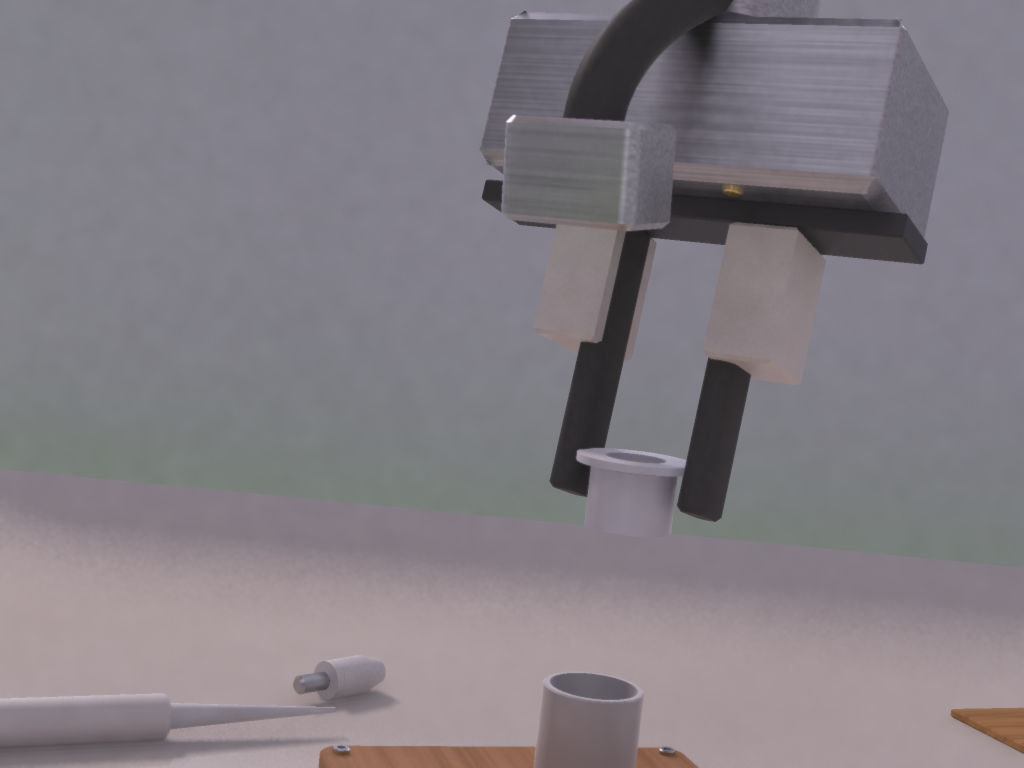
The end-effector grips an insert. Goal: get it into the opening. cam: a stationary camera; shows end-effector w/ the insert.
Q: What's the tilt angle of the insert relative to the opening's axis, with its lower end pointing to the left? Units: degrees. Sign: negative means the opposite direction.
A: 0
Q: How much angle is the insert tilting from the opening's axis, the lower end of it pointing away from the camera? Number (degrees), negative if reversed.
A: 0
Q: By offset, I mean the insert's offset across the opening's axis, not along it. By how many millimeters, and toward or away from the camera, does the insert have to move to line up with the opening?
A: 2.1 mm away from the camera.
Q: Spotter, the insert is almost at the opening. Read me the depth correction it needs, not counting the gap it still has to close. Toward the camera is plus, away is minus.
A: -2.1 mm
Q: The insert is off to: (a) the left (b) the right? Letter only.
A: b
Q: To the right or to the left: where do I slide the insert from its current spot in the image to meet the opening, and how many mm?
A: To the left, 3.9 mm
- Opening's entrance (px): (593, 686)
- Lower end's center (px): (627, 527)
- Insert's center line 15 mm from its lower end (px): (634, 469)
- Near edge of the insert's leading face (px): (627, 535)
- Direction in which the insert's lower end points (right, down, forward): [-0.11, 0.99, 0.09]
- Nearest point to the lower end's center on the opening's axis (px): (612, 524)
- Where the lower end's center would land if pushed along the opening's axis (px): (608, 690)
